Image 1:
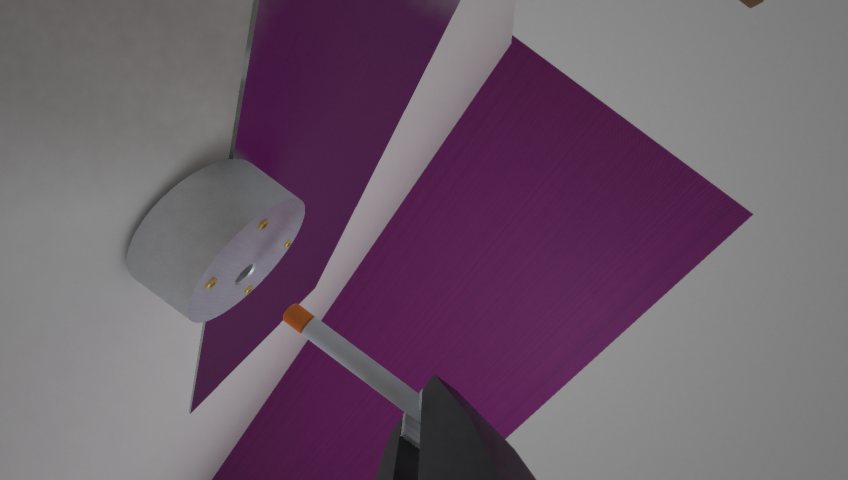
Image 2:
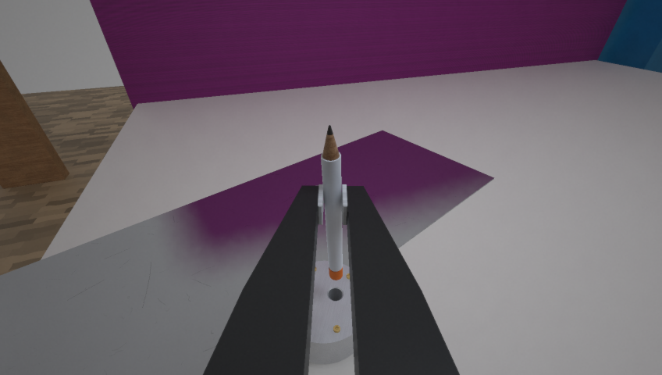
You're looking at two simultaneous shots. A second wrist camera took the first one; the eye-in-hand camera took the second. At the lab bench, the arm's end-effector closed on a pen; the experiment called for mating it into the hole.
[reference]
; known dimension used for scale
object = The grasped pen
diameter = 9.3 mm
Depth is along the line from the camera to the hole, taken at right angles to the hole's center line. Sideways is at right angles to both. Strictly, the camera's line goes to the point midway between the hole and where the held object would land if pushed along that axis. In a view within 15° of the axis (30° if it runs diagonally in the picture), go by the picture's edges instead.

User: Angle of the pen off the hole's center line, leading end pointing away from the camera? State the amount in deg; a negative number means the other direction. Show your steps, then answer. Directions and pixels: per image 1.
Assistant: If it were straight, the pen would be seen about 80° from end-on
It's seen about 74° from end-on
Its back end leans 80 - 74 = 6° nearer to the camera, so its leading end points further from the camera
Answer: 6
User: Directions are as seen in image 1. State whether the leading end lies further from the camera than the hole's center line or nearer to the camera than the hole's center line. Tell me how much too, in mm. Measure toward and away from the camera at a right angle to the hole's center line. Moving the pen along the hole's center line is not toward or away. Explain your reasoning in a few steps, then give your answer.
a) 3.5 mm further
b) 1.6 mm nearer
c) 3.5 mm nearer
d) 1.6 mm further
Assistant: Image 1: leading end at x=288, y=310, hole at x=245, y=274
Image 2: leading end at x=336, y=275, hole at x=335, y=293
Let g be the gap along the axis, d the offset away from image 1's camera, and s the offset downward in image 1
s ≈ 1.5 mm
In image 1 it looks 24.2 mm out along the axis: 0.95 g + 0.3 d = 24.2
In image 2 it looks 12.0 mm out along the axis: 0.57 g + 0.78 d - 0.27 s = 12.0
Solving: g = 26.6 mm, d = -3.5 mm
Answer: c
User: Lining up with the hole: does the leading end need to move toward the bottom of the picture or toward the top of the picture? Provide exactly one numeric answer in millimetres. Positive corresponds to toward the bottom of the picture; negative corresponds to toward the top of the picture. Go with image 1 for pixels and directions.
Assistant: -1.5
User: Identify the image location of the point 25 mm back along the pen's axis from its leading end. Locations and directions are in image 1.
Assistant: x=333, y=344
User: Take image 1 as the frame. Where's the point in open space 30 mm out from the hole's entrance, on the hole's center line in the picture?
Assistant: x=298, y=313
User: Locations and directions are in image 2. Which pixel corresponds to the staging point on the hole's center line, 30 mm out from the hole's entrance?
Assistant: x=335, y=267
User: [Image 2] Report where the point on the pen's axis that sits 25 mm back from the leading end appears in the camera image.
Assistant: x=335, y=252
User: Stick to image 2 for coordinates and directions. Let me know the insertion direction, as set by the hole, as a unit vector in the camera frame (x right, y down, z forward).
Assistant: [0.00, 0.82, 0.57]
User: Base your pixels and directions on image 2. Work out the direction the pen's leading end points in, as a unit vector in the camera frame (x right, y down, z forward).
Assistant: [0.04, 0.75, 0.66]
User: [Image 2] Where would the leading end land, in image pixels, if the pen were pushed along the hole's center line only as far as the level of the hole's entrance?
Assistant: x=335, y=298
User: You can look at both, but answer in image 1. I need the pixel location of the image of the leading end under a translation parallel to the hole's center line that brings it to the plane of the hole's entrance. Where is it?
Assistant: x=241, y=275
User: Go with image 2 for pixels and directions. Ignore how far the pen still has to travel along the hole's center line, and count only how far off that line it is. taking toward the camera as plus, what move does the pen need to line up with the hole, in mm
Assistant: -3.8 mm
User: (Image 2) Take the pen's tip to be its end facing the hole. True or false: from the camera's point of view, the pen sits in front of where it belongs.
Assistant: True
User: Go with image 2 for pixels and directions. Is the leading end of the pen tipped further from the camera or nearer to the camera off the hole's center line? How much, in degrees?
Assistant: 6° further
